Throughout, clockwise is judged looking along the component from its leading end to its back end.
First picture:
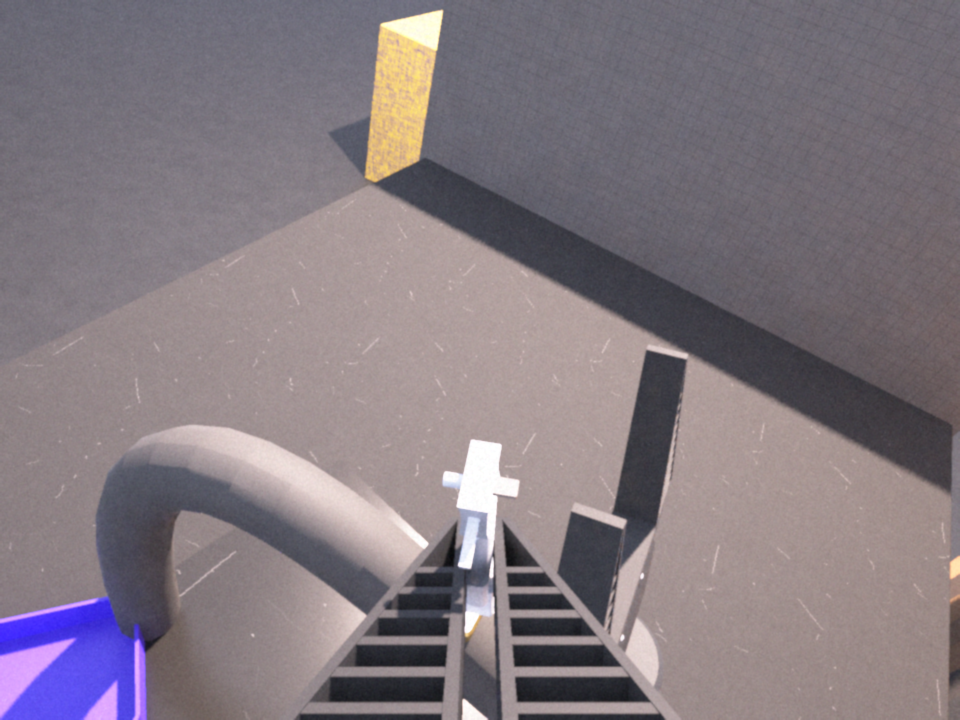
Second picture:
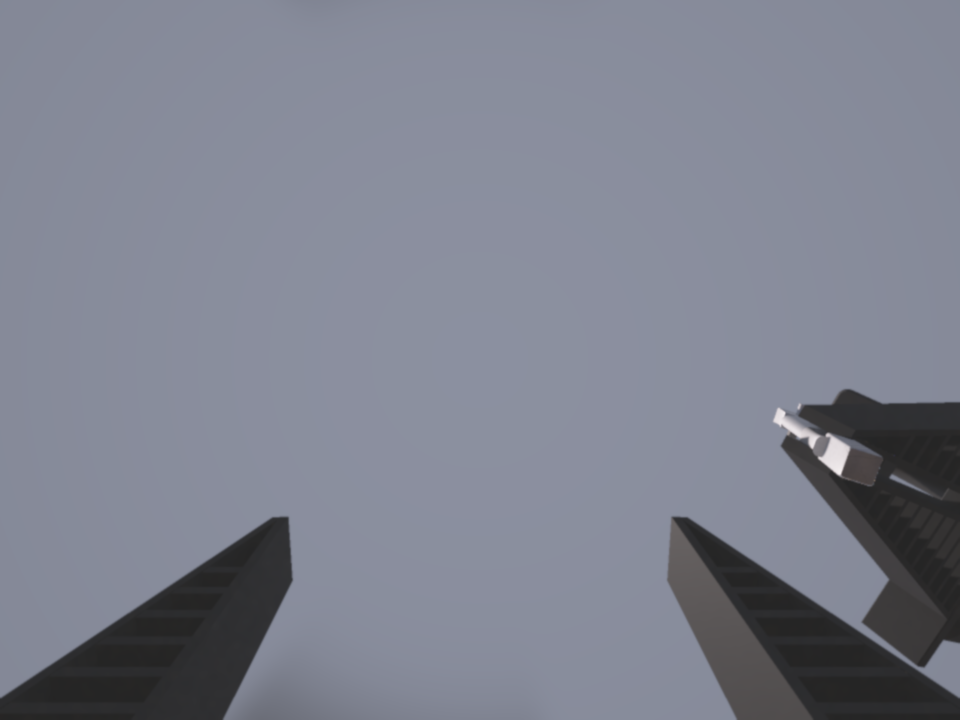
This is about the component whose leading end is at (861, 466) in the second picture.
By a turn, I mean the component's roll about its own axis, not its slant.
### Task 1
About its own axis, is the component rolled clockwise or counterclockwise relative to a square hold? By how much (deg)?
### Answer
counterclockwise, 10 degrees
